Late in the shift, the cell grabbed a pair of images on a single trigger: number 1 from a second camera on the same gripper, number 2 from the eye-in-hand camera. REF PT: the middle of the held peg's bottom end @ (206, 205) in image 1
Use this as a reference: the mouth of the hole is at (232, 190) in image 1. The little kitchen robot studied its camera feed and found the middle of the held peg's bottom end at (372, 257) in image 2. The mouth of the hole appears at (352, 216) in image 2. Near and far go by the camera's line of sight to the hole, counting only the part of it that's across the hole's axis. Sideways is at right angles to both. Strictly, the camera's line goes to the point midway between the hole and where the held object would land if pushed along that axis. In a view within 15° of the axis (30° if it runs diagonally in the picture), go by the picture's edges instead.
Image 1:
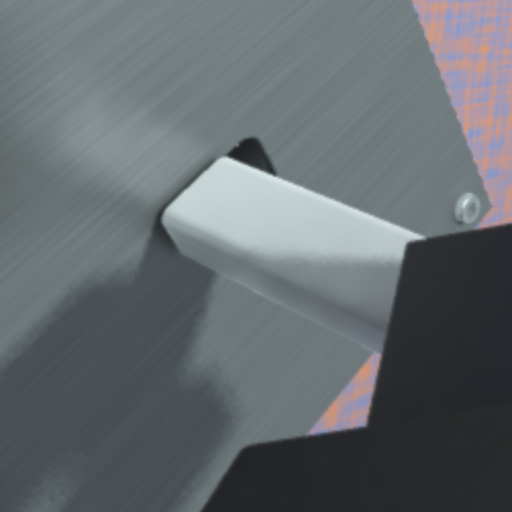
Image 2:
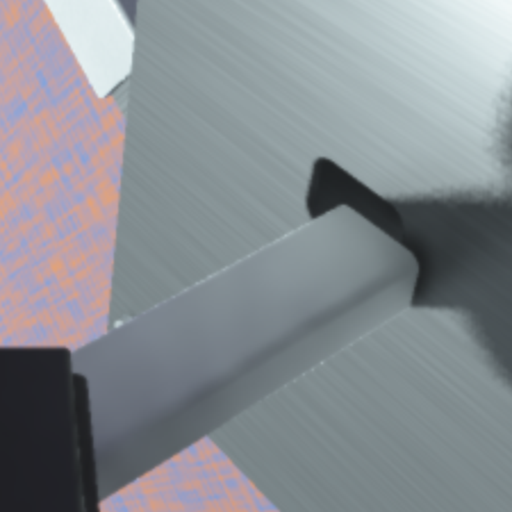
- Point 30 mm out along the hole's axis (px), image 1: (405, 264)
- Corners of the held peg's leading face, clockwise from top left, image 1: (157, 216), (226, 151), (251, 196), (186, 261)
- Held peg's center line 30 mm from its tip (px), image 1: (381, 285)
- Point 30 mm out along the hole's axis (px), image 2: (133, 337)
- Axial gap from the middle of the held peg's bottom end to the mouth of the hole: 1.0 mm
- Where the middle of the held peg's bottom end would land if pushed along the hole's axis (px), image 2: (379, 253)
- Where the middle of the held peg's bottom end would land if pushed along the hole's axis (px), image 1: (201, 203)
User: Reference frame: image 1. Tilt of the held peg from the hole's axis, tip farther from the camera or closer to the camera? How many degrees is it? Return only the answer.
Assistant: 0 degrees
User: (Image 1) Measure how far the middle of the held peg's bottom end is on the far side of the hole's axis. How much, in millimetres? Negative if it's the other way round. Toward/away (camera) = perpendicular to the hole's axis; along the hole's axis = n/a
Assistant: -3.6
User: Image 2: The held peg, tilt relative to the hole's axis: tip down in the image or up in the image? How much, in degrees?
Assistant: 0 degrees
